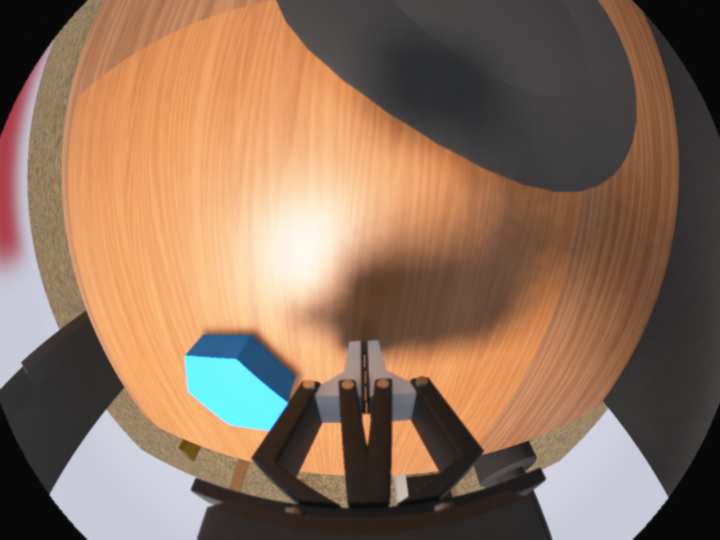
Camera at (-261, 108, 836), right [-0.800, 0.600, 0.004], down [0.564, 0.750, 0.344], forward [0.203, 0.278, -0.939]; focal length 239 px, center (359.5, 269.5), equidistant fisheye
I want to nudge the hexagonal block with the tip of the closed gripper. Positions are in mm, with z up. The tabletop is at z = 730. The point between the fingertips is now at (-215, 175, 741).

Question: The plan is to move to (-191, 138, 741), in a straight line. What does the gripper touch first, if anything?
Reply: Nothing
